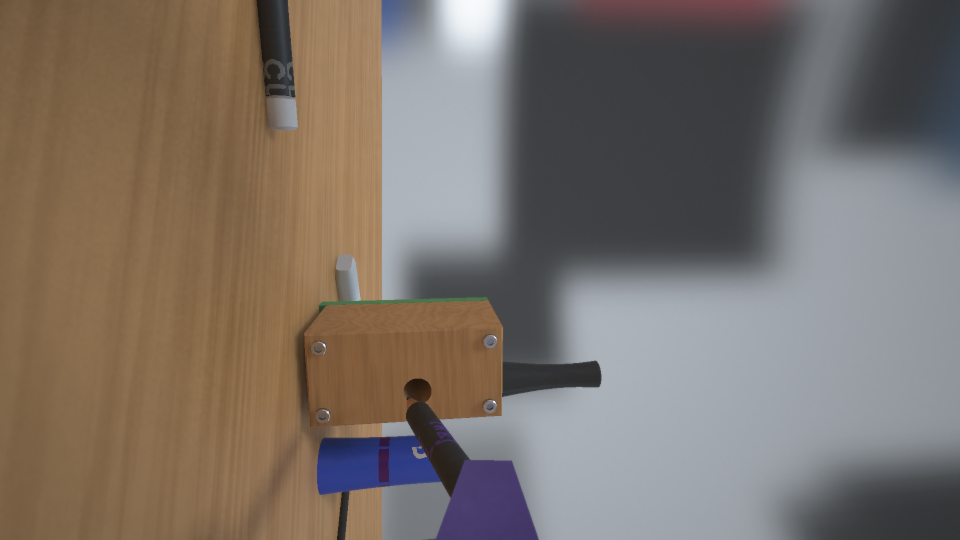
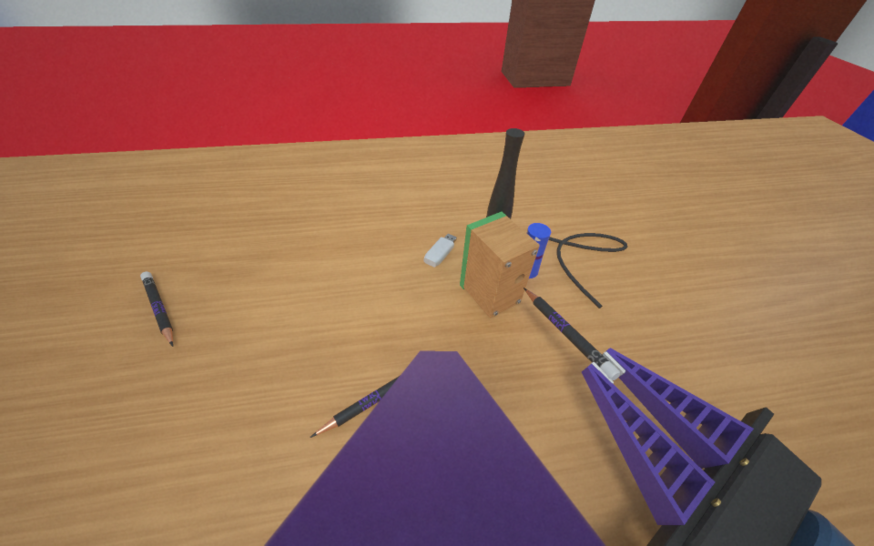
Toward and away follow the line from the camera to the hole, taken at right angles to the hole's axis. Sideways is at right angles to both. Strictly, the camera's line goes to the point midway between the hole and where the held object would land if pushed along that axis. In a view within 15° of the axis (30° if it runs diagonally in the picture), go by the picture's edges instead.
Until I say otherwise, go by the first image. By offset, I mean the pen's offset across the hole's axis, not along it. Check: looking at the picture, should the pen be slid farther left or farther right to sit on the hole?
Farther right
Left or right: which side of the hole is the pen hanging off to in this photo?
left
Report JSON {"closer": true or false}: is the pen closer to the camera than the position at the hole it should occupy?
{"closer": true}
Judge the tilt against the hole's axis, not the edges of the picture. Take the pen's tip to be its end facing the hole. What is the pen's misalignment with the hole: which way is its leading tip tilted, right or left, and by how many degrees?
Left, 12 degrees
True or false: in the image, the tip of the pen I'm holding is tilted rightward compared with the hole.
False
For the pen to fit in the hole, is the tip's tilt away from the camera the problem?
Yes
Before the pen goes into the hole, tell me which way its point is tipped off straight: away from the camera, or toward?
Away
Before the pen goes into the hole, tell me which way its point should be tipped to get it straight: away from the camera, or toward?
Toward
